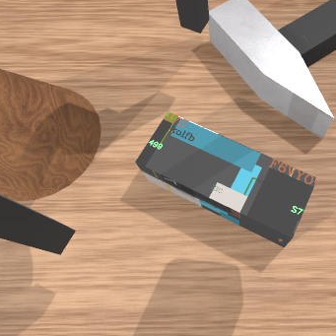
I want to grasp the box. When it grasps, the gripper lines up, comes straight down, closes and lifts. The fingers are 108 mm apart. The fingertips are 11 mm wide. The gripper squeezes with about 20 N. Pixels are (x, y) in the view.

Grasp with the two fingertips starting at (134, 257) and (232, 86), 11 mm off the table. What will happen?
It's held firmly, and lifts cleanly.
